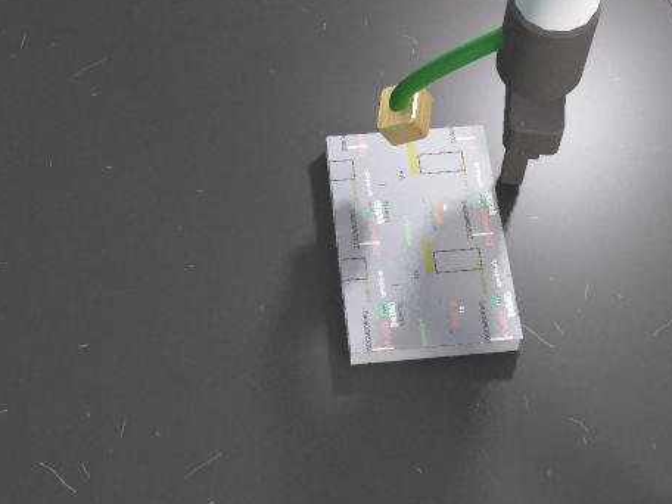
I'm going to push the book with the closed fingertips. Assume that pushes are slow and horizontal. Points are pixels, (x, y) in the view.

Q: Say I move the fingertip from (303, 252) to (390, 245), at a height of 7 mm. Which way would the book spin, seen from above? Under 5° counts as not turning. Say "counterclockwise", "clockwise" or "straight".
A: straight
